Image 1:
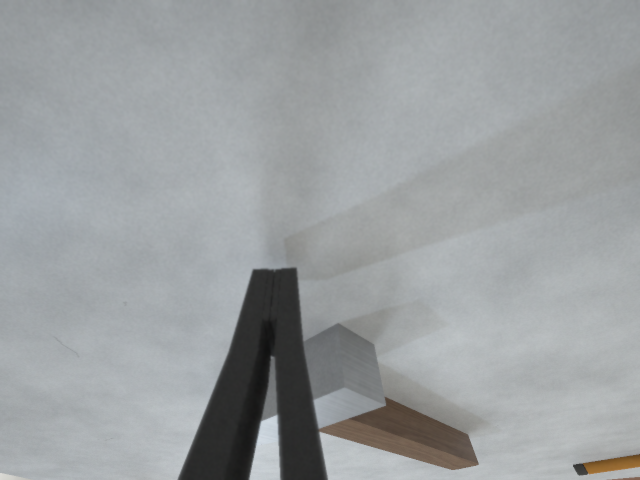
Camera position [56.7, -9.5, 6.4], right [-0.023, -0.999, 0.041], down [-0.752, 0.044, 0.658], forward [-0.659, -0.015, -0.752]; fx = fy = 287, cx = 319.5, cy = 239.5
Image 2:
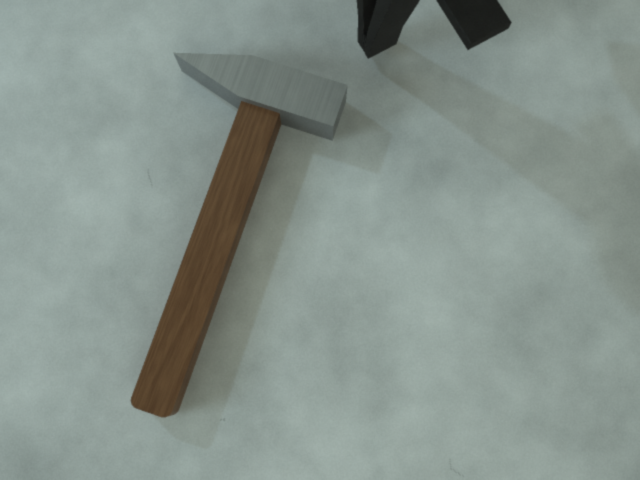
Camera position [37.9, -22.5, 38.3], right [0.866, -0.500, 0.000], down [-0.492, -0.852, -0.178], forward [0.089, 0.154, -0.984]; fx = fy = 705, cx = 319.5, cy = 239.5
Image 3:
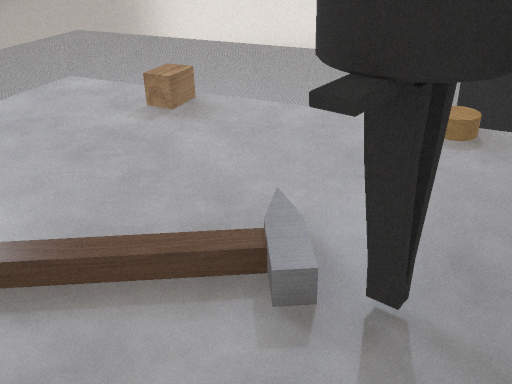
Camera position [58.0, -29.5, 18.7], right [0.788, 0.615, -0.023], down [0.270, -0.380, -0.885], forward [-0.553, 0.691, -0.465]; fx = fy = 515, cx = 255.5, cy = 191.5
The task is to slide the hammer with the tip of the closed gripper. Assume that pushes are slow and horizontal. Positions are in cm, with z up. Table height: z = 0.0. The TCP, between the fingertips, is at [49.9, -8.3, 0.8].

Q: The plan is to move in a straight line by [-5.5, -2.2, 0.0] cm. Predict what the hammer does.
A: It slides, and turns clockwise by about 30° (seen from above).
